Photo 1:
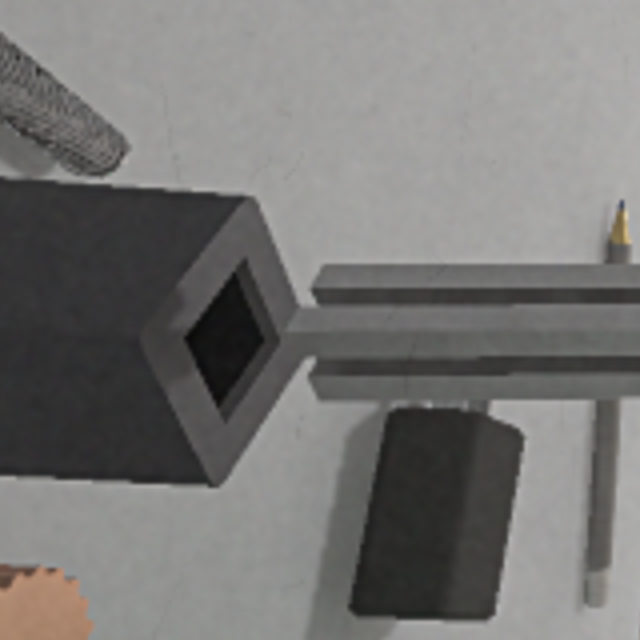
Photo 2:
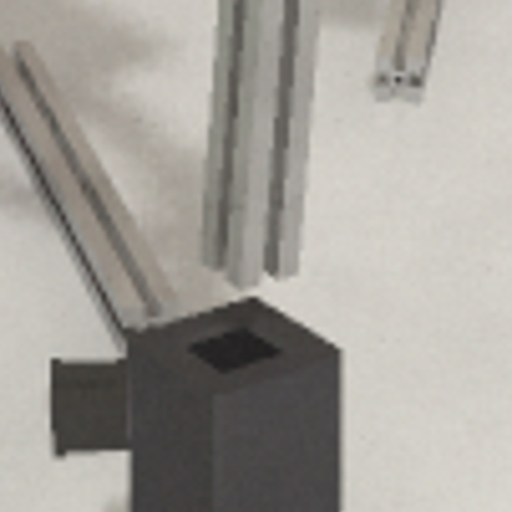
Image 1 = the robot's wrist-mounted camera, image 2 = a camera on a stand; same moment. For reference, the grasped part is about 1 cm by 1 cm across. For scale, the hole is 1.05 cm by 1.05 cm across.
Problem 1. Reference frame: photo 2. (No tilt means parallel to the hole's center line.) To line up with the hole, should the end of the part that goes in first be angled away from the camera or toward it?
toward
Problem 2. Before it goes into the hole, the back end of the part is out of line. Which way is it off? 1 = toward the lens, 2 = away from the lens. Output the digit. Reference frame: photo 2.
1
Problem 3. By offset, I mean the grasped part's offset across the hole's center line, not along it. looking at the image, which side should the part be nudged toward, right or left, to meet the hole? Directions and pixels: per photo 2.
left
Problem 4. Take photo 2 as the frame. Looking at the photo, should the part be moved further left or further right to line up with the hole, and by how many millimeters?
Further left, 1.9 mm
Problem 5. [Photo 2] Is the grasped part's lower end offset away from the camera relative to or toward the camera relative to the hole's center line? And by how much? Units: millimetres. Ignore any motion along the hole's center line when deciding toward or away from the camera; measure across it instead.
Away, 3.1 mm
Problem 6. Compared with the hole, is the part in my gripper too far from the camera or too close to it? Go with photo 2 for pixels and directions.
It's too far from the camera.
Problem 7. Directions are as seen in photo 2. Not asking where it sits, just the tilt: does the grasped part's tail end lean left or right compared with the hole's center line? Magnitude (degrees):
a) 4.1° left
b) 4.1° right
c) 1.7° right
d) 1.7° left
b
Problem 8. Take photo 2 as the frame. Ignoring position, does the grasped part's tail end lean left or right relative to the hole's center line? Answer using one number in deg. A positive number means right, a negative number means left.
4.1
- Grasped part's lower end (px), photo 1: [321, 333]
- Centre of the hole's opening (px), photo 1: [235, 340]
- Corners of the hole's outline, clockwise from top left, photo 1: [243, 269], [274, 341], [226, 412], [191, 338]
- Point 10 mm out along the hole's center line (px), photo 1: [337, 346]
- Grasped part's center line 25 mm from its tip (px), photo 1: [579, 331]
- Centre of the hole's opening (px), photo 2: [234, 344]
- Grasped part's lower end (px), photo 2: [248, 268]
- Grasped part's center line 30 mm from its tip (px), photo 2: [264, 65]
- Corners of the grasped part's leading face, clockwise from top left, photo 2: [198, 261], [257, 246], [298, 274], [239, 290]
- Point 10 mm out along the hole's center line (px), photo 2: [234, 276]
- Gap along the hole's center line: 9.9 mm
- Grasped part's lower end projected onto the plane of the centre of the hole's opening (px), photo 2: [248, 334]
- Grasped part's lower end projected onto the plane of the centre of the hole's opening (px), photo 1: [217, 326]
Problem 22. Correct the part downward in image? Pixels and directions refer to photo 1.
Yes
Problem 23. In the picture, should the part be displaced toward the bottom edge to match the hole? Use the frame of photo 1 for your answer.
Yes
